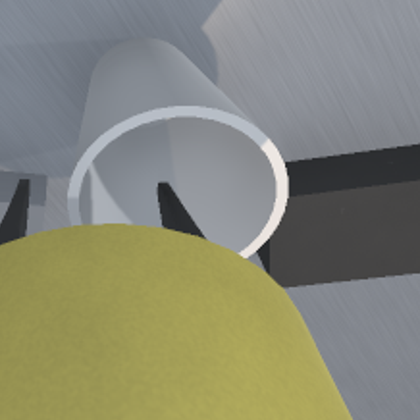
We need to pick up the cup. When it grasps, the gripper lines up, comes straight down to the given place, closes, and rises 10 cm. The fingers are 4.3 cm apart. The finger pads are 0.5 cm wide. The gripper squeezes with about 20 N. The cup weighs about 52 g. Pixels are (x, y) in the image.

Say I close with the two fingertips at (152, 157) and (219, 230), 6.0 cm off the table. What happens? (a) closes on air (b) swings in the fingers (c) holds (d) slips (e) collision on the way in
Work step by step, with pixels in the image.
Way in: clear.
The fingers overlap it by 2.4 cm from their tips.
Width at the pads: 0.5 cm
Once gripped, the pads press on it about 5° from head-on.
Weight: about 52 g
Center of mass: (154, 130), 3.1 cm horizontally from the middle of where it's gripped
The pads can hold that.
Answer: c
